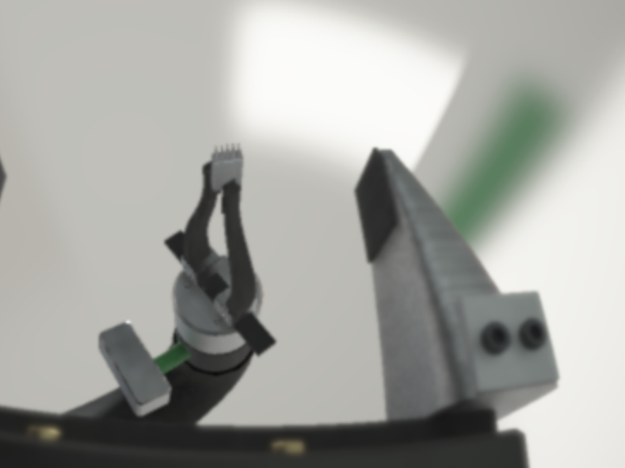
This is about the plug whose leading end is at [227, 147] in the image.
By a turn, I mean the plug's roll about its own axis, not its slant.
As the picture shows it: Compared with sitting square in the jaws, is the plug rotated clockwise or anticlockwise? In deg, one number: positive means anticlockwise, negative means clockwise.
-30
